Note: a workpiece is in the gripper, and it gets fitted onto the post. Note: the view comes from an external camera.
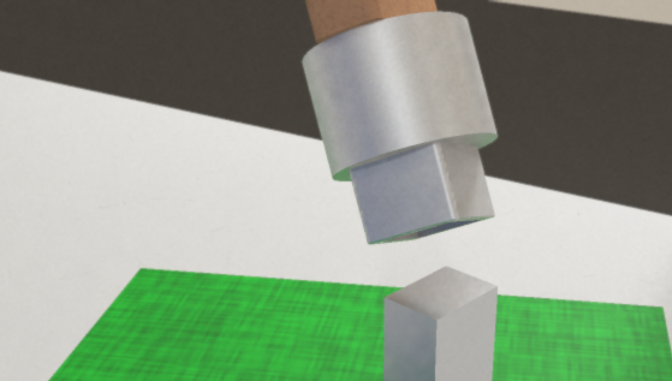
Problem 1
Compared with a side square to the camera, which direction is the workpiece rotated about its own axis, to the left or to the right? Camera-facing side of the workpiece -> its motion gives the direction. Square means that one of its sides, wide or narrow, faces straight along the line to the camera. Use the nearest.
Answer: left
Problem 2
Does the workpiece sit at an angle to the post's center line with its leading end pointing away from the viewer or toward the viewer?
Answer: toward
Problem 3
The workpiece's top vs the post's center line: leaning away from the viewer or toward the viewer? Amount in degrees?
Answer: away, 28°
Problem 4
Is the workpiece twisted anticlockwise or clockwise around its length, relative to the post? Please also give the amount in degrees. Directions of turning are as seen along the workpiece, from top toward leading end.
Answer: anticlockwise, 23°
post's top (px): (441,291)
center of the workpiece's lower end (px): (433,230)
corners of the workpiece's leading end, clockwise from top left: (365,245), (458,218), (497,216), (412,240)
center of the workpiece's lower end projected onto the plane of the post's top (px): (431,297)
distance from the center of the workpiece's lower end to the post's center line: 3.7 mm
